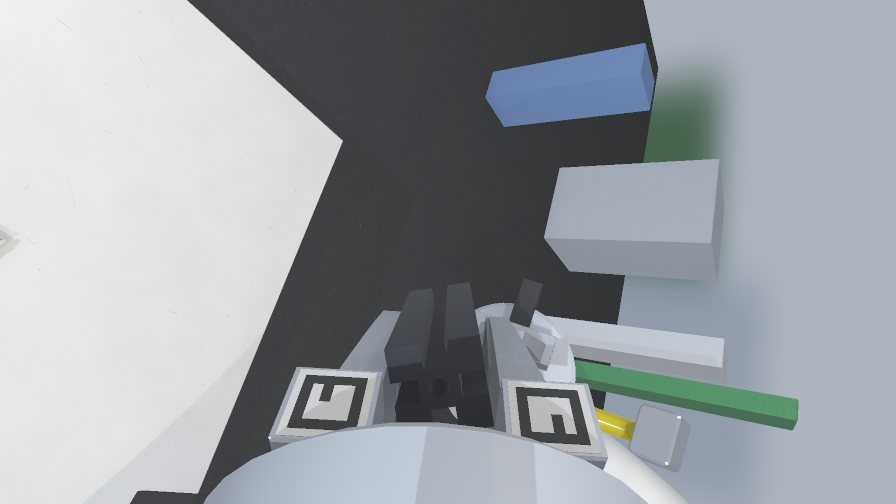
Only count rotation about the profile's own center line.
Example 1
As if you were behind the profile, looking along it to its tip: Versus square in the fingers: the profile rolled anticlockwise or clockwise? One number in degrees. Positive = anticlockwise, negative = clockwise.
13
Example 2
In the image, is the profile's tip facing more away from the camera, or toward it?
Away
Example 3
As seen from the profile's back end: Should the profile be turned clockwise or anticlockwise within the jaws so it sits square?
Clockwise
